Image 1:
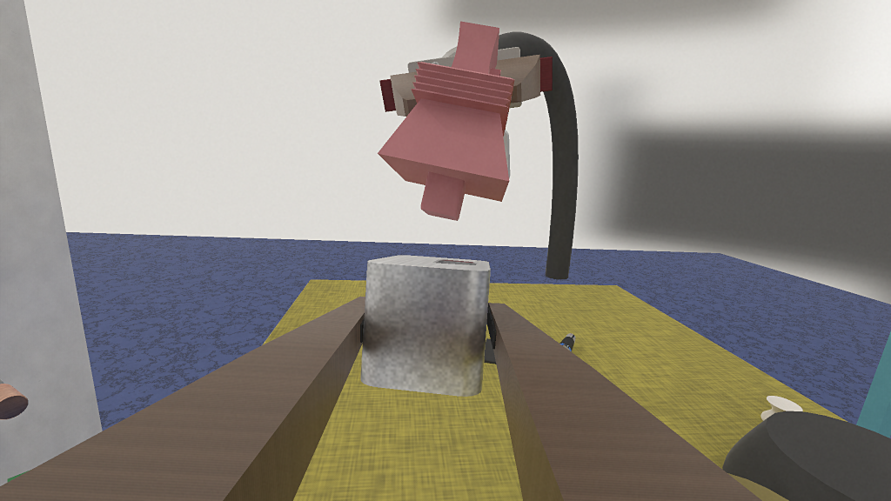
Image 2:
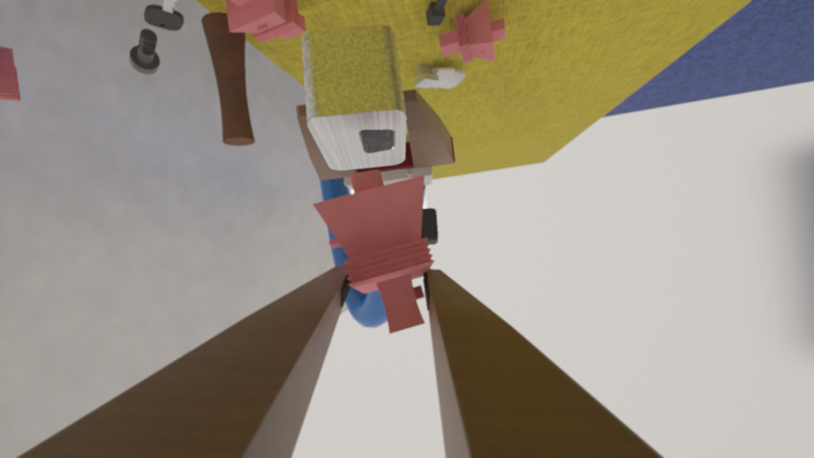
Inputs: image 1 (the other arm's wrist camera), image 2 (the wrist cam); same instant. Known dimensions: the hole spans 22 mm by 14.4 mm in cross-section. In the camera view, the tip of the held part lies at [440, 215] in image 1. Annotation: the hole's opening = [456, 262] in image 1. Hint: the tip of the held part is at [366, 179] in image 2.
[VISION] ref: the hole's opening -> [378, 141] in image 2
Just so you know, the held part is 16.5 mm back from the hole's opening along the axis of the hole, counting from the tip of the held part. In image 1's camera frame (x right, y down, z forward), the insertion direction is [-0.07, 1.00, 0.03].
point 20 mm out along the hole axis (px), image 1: [460, 207]
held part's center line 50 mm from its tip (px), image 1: [471, 80]
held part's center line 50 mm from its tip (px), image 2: [397, 294]
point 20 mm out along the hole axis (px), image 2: [383, 184]
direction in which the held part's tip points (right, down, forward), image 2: [-0.27, -0.93, 0.23]
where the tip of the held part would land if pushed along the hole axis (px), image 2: [362, 144]
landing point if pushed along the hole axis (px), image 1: [437, 261]
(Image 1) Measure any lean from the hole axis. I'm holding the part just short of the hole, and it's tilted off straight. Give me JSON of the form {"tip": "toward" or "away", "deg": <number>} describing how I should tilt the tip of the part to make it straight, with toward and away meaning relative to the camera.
{"tip": "away", "deg": 2}
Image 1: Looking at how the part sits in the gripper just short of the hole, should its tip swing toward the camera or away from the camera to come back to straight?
Its tip should swing 2° away from the camera.
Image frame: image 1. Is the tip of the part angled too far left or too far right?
Too far left
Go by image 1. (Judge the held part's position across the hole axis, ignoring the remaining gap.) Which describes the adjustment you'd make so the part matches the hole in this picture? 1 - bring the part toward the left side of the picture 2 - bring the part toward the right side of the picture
2
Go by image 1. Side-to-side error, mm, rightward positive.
-7 mm
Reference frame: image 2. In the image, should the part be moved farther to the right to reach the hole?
Yes
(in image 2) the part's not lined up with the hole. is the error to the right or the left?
to the left
